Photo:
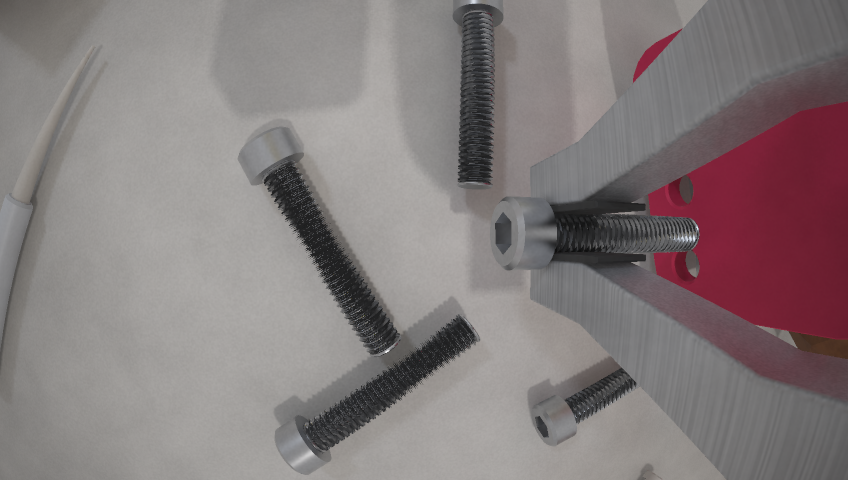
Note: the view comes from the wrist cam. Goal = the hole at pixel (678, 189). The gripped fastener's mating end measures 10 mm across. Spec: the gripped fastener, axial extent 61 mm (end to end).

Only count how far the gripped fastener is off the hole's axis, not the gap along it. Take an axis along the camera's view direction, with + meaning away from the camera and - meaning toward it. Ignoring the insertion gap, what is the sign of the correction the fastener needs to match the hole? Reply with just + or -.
+
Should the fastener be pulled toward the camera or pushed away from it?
pushed
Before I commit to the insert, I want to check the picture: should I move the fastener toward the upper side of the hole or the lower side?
Move it toward the upper side in the picture.
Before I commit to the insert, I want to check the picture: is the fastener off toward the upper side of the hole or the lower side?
It's off toward the lower side in the picture.
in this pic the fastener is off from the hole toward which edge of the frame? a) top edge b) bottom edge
b
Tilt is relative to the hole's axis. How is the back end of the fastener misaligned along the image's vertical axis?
Tilted up
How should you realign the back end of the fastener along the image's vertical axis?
Tilt it down
